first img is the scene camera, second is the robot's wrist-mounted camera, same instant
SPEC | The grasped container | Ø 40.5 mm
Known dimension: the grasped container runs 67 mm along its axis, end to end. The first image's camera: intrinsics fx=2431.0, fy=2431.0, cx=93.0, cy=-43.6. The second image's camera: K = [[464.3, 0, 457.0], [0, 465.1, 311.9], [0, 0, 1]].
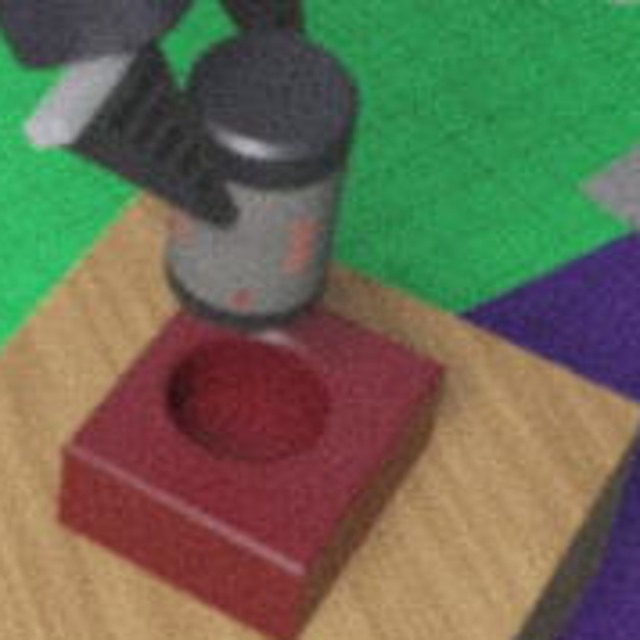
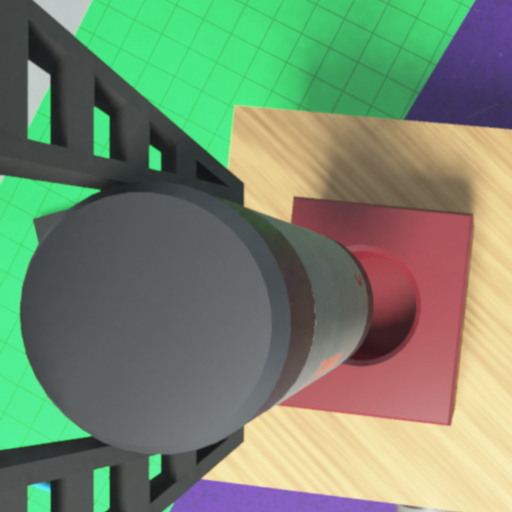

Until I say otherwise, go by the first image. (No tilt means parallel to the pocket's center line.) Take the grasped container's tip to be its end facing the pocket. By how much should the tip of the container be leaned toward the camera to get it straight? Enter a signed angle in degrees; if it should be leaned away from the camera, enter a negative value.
3.7°
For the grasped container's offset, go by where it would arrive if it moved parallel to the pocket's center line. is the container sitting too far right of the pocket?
no
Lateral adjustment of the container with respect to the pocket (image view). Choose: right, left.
Right
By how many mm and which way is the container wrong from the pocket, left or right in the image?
5.2 mm left
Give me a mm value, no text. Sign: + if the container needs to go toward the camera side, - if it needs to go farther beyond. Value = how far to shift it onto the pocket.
1.7
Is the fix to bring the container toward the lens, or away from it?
Toward the lens, 1.7 mm.
